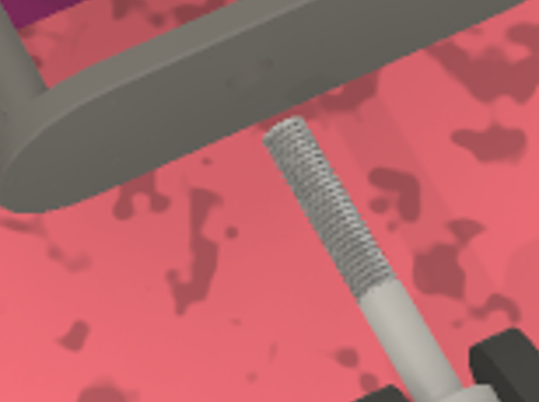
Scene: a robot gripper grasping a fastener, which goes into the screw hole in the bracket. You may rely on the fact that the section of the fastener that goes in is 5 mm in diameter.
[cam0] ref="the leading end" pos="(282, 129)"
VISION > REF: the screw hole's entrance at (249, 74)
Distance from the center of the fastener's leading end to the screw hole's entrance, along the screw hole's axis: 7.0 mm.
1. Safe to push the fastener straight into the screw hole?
Yes. It's lined up and straight, so slide it straight in.
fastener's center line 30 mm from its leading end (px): (429, 377)
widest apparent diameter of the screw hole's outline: 54 px
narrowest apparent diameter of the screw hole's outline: 19 px
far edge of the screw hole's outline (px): (254, 82)
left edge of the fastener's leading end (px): (261, 141)
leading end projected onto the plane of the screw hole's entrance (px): (249, 74)
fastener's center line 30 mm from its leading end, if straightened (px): (429, 377)
